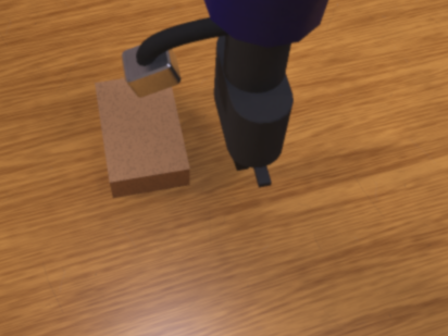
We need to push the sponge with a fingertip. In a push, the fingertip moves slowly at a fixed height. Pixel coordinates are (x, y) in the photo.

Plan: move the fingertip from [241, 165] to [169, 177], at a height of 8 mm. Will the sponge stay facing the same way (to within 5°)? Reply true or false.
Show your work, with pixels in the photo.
In the photo, it goes mostly left.
The center of mass is at [141, 133]. Projected to the push's height, it's at [142, 137].
The push's line passes below the center of mass.
Pushing left, below the center of mass, turns it clockwise.
Answer: false
